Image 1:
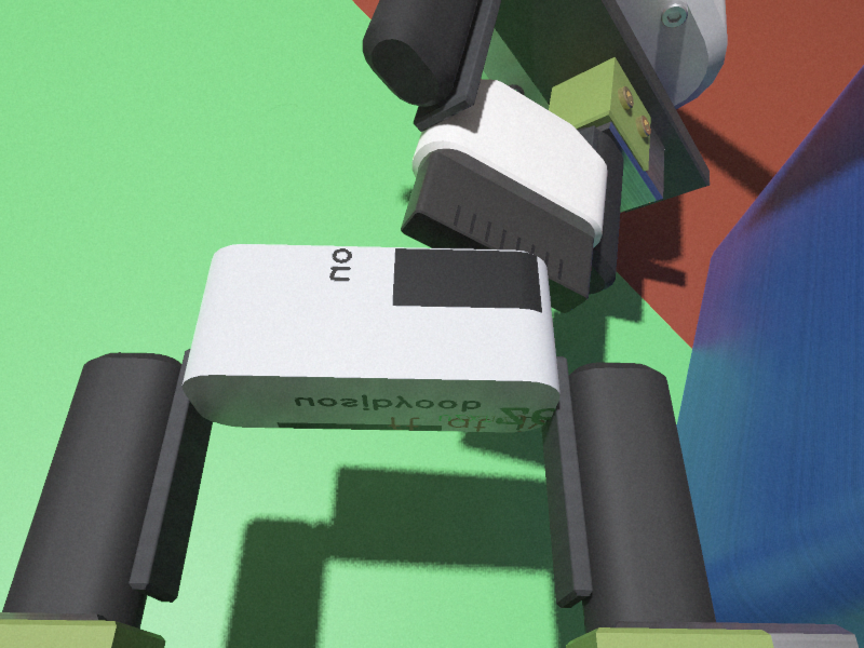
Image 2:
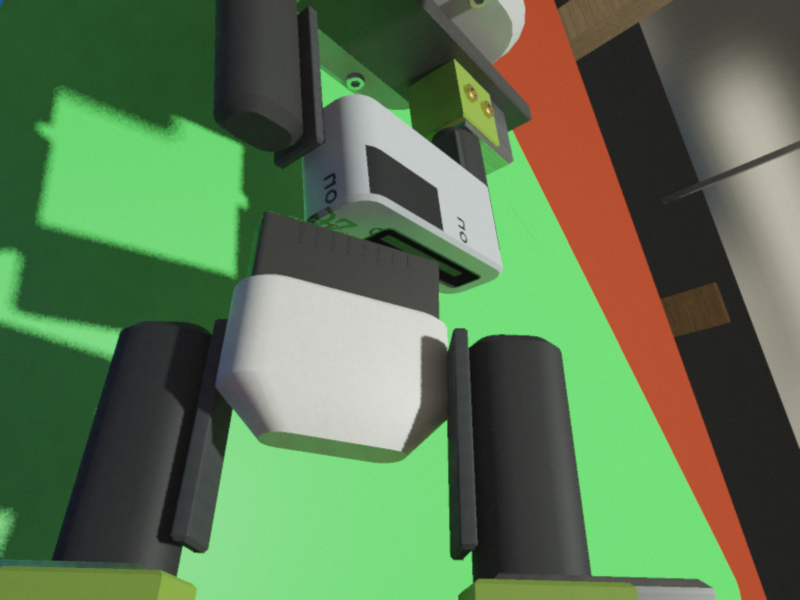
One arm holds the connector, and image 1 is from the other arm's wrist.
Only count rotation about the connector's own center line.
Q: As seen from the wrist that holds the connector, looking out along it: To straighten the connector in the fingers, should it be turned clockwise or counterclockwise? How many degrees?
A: counterclockwise, 23 degrees

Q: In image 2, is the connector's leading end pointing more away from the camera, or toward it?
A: away

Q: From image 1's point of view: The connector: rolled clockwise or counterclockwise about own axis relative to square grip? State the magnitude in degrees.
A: counterclockwise, 23 degrees

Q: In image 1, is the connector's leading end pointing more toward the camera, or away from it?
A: toward

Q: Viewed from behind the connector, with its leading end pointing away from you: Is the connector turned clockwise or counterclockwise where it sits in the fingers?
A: clockwise

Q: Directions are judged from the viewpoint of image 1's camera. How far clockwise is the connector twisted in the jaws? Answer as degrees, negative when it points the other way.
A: -23
